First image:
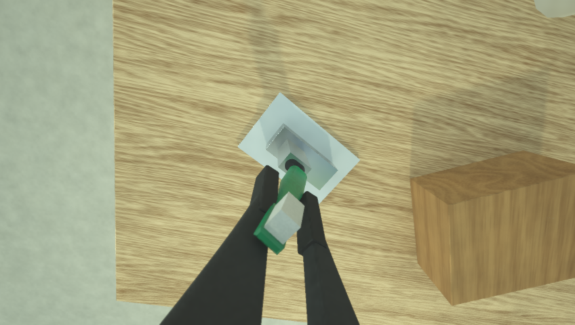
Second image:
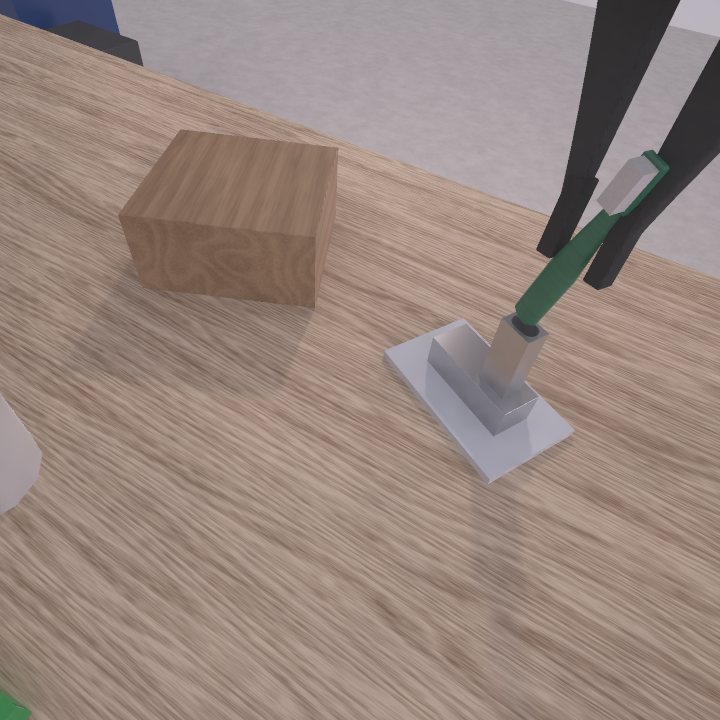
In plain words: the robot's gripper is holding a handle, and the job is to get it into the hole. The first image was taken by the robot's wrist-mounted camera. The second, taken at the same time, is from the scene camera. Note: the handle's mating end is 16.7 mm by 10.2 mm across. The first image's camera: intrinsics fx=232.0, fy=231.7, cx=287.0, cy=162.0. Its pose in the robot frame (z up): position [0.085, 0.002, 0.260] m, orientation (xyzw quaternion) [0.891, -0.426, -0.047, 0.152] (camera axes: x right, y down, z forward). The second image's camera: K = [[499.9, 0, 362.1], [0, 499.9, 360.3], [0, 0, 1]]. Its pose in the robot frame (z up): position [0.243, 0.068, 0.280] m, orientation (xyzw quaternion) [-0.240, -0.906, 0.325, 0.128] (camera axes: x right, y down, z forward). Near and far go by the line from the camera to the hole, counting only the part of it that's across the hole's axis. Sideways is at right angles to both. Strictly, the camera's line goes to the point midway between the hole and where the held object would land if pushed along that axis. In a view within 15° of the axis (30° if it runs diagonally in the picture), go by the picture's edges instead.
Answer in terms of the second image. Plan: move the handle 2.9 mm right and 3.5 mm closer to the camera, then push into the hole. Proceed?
No. Swing the handle's back end 11.5° left and 7.1° farther from the camera, pivoting on its leading end. Roll it 2.3° counterclockwise, as seen from its back end. Then make that move, and slide it straight in.
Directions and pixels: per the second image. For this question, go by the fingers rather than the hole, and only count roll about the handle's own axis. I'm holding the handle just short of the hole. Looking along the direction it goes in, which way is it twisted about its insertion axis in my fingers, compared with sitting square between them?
Clockwise
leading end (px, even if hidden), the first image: (298, 173)
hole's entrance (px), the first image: (294, 168)
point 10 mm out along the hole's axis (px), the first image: (295, 172)
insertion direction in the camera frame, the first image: [-0.05, -0.31, 0.95]
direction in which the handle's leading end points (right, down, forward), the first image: [0.13, -0.16, 0.98]
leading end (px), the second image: (523, 317)
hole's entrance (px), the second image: (525, 325)
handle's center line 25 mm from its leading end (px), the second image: (545, 291)
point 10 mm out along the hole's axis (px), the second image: (531, 313)
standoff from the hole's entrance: 2.4 mm
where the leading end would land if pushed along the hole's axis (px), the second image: (521, 320)
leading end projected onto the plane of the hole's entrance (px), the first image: (297, 172)
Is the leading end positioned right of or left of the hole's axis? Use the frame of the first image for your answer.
right
